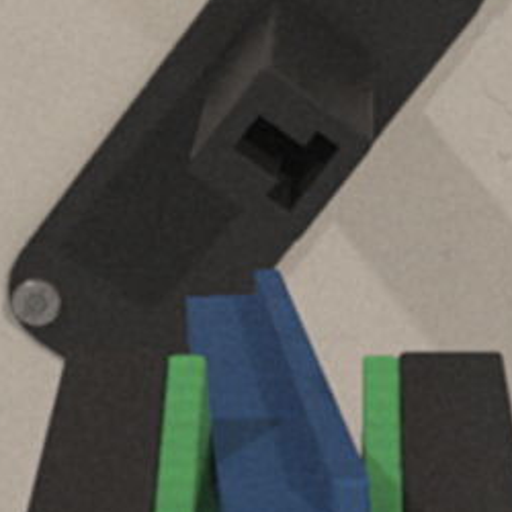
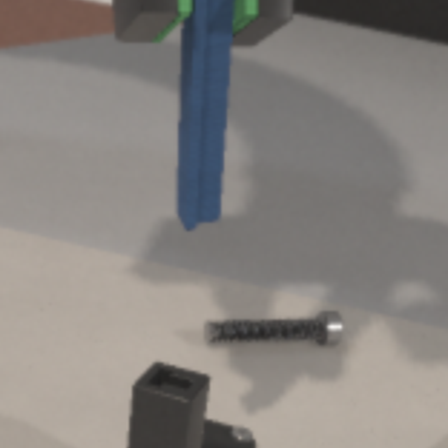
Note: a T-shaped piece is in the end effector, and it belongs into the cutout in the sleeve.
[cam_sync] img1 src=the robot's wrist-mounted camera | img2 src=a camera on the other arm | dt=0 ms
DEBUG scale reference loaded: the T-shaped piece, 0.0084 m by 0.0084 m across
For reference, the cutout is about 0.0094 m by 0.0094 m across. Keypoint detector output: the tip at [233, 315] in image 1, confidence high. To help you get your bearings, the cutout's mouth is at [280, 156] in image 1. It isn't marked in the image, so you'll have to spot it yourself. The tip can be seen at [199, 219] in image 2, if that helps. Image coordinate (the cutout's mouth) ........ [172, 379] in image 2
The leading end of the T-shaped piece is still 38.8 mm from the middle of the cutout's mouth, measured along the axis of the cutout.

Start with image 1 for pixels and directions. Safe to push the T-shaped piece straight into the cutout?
No. Tilt the T-shaped piece's back end 6° left and 11° farther from the camera, pivoting on its tip. Twist it 37° clockwise, as seen from its back end. Shift the T-shaped piece 0.0024 m right and 0.0029 m closer to the camera. Then guide it straight in.
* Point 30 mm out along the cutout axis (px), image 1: [268, 254]
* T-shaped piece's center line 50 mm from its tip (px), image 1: [280, 483]
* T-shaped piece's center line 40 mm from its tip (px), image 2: [208, 36]
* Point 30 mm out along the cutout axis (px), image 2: [185, 262]
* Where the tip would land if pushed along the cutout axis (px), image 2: [180, 374]
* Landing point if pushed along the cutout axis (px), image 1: [254, 178]
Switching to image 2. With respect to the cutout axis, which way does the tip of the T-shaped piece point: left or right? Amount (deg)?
Right, 4°
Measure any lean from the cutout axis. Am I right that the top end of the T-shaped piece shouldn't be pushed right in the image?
No
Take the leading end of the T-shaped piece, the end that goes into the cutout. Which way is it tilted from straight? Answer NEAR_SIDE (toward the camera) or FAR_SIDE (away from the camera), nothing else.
FAR_SIDE
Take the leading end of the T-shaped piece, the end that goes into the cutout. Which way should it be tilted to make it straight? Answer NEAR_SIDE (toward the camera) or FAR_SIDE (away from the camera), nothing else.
NEAR_SIDE
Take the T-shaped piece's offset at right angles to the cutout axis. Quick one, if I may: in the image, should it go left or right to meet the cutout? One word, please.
left
